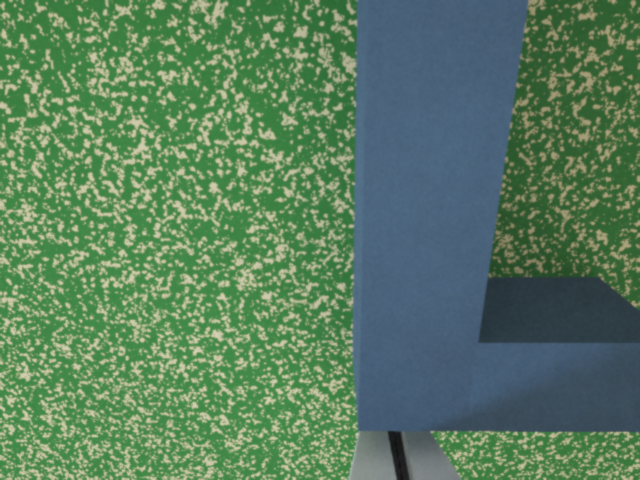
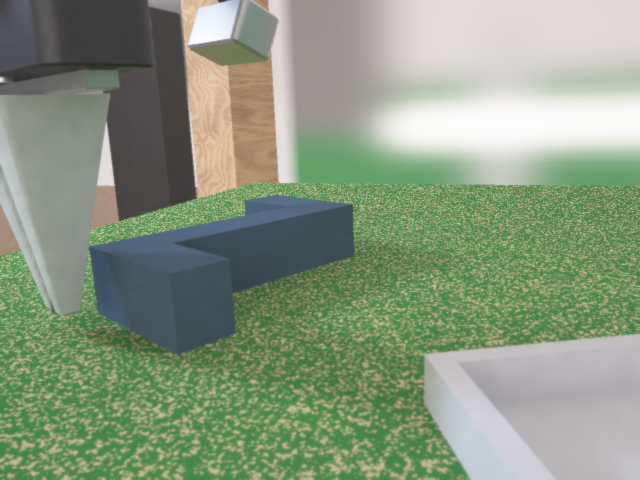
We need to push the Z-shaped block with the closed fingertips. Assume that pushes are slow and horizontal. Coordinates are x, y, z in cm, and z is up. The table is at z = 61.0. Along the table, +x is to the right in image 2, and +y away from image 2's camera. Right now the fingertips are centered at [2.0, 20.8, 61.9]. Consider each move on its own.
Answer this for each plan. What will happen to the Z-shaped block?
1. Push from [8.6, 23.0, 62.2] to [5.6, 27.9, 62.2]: It slides, and turns clockwise by about 30° (seen from above).
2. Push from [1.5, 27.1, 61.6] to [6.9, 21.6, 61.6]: It slides, and turns counterclockwise by about 30° (seen from above).
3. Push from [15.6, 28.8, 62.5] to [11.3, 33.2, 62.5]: It slides, and turns counterclockwise by about 25° (seen from above).
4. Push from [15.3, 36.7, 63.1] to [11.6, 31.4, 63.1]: It slides along with almost no turn.
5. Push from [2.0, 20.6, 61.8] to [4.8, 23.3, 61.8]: It slides along with almost no turn.
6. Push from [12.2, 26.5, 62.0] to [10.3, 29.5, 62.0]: It slides, and turns counterclockwise by about 20° (seen from above).
